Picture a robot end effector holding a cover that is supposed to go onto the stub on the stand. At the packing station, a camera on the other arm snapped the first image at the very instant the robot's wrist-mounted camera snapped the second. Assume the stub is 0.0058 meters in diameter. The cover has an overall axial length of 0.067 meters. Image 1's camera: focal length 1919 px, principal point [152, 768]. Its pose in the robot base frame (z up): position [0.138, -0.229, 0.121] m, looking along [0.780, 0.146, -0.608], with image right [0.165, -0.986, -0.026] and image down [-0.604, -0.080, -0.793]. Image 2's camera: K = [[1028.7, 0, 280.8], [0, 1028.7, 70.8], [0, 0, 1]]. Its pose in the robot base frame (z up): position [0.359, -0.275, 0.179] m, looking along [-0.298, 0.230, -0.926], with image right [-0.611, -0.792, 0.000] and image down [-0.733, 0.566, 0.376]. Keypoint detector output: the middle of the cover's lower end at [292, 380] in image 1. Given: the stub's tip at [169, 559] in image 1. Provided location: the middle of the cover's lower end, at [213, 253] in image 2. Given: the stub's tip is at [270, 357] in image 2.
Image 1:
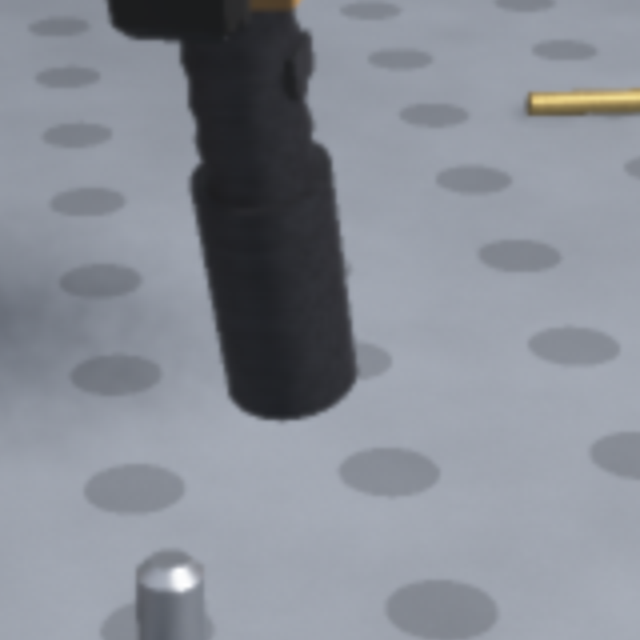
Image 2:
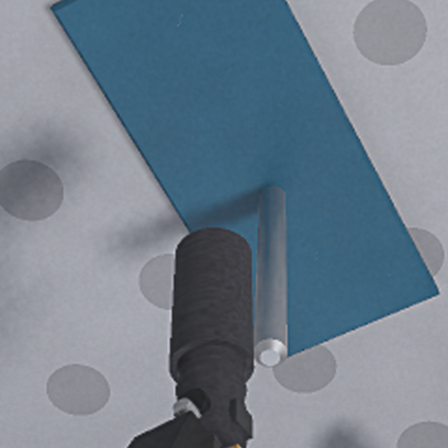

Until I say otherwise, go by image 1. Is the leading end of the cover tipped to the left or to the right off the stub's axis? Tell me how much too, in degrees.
8° right

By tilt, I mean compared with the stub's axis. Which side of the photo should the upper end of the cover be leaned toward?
The right.
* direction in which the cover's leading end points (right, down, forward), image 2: [-0.04, -0.59, 0.81]
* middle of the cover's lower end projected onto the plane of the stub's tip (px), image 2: [215, 236]

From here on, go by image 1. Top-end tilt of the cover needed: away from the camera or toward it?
The top end needs tilting 12° away from the camera.
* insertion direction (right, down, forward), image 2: [0.00, -0.38, 0.93]
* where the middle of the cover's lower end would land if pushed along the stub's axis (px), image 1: [291, 430]
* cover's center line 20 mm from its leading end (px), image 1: [262, 188]
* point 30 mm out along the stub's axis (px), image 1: [161, 209]

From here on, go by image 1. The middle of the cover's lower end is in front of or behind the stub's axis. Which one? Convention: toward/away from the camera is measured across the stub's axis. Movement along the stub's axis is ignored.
behind

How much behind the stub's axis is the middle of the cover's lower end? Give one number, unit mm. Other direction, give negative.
22.7
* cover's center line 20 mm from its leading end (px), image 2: [211, 359]

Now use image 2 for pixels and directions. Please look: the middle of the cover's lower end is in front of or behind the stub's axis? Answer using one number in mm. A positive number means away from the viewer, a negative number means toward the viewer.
-22.9
